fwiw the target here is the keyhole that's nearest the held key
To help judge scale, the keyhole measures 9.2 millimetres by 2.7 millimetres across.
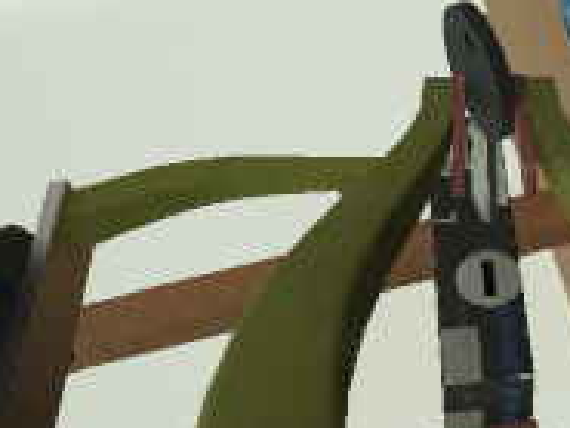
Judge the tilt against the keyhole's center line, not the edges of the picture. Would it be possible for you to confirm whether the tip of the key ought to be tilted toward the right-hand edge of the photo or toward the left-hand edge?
It ought to be tilted toward the left-hand edge.

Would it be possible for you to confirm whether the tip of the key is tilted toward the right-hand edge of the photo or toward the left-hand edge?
It is tilted toward the right-hand edge.

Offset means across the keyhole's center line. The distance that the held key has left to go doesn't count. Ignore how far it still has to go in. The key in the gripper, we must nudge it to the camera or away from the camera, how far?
To the camera, 4.7 mm.

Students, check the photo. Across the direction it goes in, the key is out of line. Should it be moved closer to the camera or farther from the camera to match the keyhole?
Closer

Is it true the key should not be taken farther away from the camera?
Yes

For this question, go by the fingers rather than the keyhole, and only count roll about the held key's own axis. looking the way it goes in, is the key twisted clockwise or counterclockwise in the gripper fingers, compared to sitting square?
counterclockwise

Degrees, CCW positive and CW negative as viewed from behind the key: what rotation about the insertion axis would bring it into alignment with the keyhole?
-21°

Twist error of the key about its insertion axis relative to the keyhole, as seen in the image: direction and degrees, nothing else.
counterclockwise 21°

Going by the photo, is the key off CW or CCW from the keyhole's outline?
It's off 21° CCW.
